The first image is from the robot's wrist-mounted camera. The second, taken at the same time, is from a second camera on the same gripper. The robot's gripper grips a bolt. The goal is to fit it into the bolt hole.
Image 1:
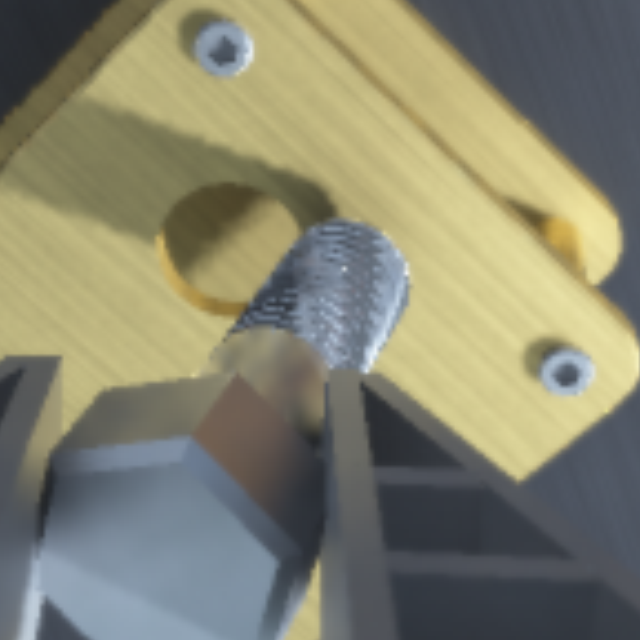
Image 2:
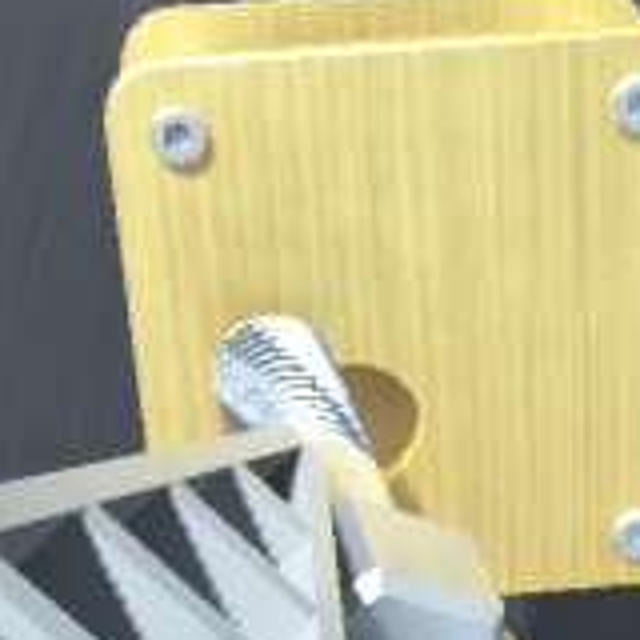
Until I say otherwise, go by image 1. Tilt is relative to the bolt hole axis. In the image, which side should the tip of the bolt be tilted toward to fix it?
Left
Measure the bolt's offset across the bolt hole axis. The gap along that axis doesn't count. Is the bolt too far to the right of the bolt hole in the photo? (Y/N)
Y
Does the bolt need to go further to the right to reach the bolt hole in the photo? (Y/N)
N
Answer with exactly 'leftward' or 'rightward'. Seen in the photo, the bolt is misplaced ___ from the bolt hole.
rightward
